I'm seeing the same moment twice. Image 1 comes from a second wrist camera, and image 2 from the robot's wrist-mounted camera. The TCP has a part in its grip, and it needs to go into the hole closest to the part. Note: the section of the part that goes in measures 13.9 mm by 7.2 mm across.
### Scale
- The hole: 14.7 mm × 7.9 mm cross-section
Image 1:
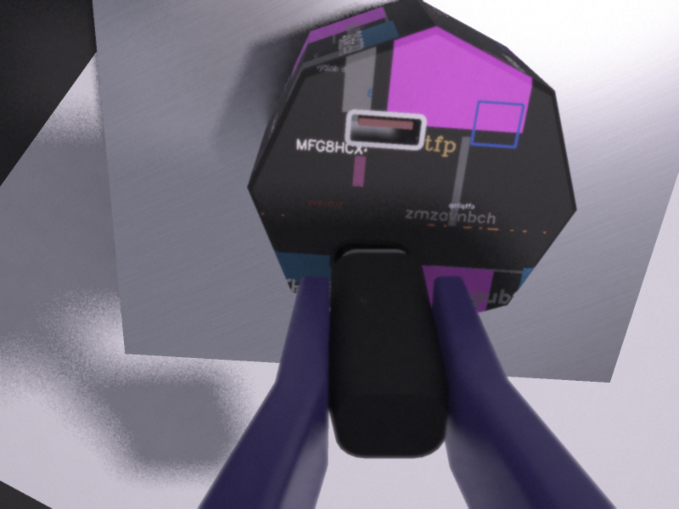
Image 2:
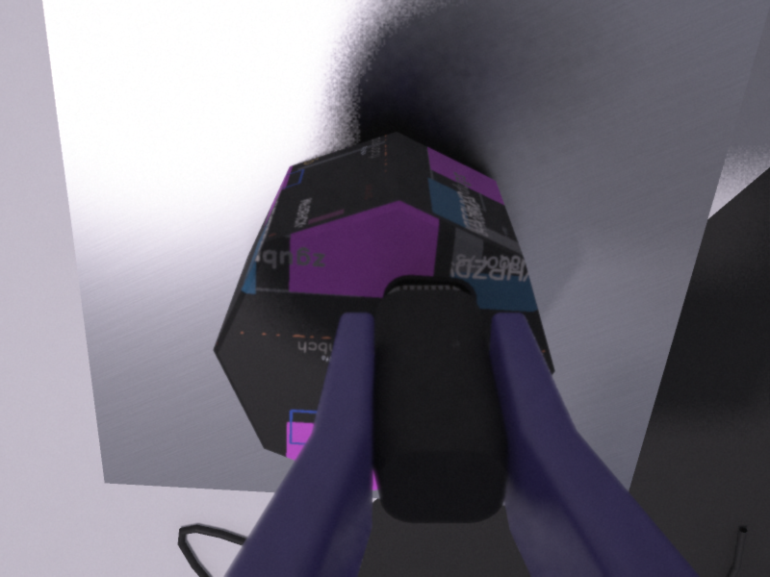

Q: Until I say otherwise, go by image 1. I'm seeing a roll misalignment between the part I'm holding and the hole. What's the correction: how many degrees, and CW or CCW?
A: 4° CW

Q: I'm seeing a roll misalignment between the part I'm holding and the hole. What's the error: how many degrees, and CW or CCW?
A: 4° CCW

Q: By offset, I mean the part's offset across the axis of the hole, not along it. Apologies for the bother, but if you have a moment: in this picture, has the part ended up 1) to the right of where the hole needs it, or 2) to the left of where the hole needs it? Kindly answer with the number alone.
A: 1
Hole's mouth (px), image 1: [371, 262]
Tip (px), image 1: [375, 265]
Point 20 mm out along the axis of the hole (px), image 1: [375, 318]
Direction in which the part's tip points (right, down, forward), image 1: [0.00, -0.47, 0.88]
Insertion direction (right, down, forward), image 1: [0.00, -0.47, 0.88]
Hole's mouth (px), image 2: [429, 300]
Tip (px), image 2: [425, 303]
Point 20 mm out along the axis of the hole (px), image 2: [436, 365]
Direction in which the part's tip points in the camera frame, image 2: [0.00, -0.47, 0.88]
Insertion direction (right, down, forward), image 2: [0.00, -0.47, 0.88]
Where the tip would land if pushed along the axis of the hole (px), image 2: [425, 300]
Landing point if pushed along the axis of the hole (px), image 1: [375, 262]
